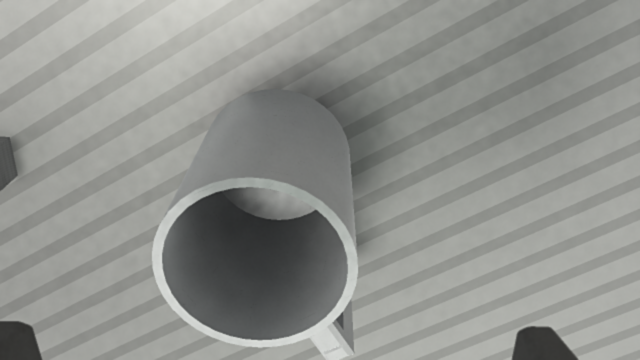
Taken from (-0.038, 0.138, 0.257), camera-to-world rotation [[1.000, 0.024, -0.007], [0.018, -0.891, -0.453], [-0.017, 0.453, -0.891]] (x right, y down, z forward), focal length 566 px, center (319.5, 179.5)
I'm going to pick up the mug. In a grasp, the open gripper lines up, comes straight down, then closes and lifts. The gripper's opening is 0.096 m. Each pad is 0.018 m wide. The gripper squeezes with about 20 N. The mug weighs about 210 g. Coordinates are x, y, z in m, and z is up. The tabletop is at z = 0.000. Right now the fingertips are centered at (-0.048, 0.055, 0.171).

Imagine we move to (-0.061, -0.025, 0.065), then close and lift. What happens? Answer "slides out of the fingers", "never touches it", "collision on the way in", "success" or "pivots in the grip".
success
